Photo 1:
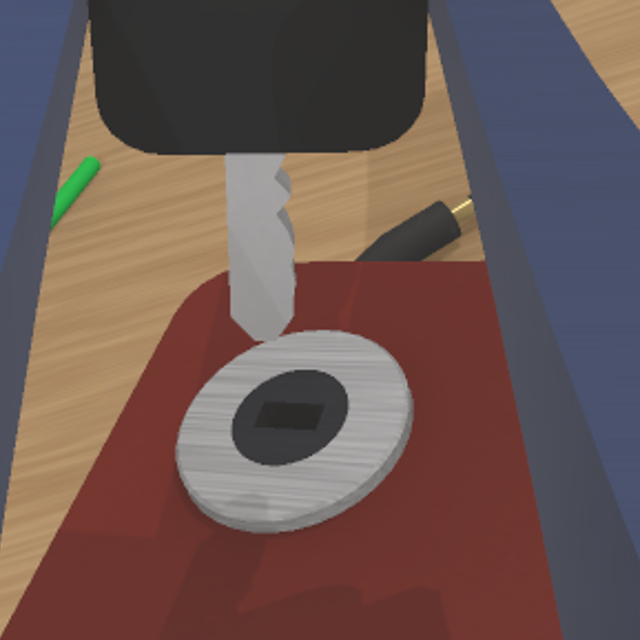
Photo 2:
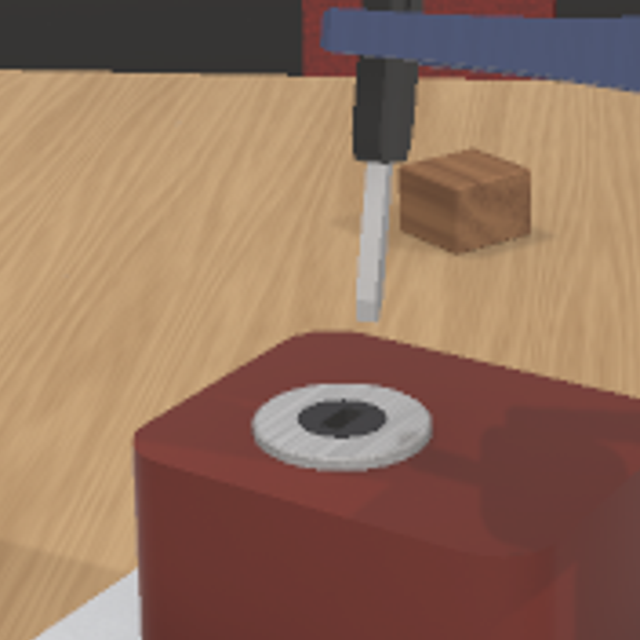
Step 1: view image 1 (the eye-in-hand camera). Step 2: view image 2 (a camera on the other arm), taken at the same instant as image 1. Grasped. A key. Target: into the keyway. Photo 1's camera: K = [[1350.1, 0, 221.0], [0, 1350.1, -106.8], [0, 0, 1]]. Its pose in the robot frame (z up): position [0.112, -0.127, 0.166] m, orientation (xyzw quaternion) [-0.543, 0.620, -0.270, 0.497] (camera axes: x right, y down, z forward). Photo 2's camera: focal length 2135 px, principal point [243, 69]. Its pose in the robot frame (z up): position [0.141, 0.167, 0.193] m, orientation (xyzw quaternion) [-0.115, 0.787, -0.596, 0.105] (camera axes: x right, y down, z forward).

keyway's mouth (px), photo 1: [289, 415]
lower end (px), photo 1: [265, 330]
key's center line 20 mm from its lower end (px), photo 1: [261, 155]
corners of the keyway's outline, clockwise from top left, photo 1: [264, 401], [325, 404], [315, 430], [253, 427]
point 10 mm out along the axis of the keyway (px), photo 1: [258, 340]
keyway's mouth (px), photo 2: [342, 418]
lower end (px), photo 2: [367, 321]
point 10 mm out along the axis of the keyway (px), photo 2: [340, 350]
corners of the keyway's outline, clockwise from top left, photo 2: [318, 425], [345, 406], [365, 412], [338, 430]
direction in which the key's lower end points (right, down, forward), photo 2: [-0.09, 1.00, -0.01]
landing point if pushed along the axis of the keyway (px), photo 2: [368, 414]
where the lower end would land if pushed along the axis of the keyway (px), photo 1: [309, 437]

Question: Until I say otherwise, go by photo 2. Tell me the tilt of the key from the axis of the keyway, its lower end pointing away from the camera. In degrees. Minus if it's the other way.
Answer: -16

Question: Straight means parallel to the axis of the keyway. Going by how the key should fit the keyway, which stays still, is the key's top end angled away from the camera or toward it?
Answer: The top end is angled 16 degrees away from the camera.

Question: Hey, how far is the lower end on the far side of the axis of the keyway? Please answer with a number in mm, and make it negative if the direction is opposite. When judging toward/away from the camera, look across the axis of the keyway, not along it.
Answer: 1.2

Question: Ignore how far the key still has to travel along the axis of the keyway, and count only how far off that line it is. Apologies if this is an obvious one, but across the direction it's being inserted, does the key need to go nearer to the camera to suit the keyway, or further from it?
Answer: nearer

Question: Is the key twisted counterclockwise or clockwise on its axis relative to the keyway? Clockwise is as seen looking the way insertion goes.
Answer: counterclockwise

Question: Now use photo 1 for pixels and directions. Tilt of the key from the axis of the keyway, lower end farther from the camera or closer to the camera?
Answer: farther

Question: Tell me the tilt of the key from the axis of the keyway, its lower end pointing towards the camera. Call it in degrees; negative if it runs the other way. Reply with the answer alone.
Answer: -7

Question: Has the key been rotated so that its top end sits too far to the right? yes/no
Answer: yes
